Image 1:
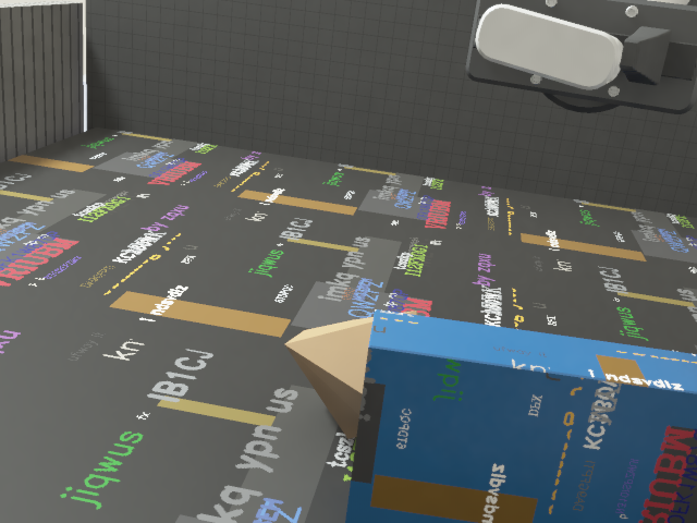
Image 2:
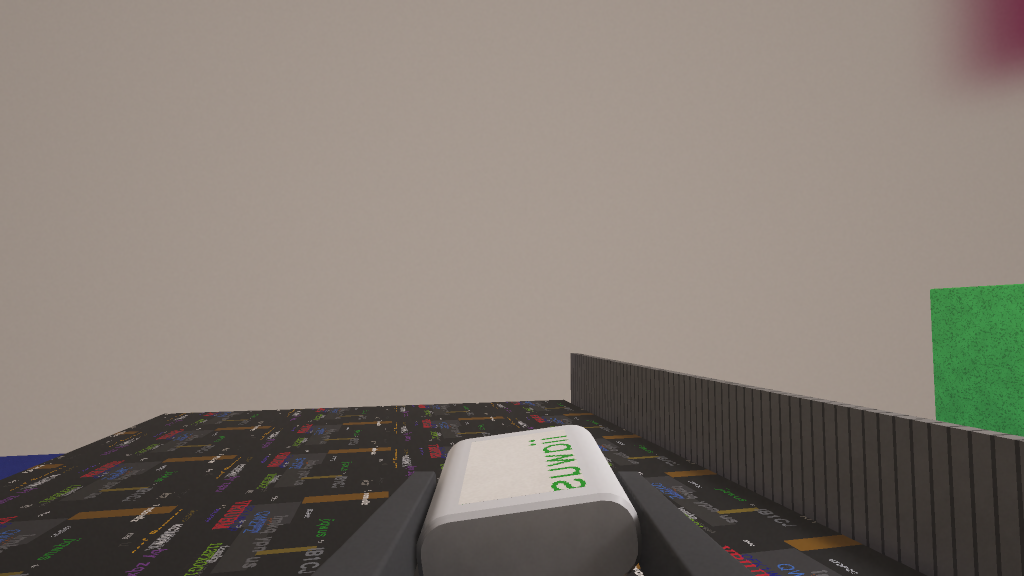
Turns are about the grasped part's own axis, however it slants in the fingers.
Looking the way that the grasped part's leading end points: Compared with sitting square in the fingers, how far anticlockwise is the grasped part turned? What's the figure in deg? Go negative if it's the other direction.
8
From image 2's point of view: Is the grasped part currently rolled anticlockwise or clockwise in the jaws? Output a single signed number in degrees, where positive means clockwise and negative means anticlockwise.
-8
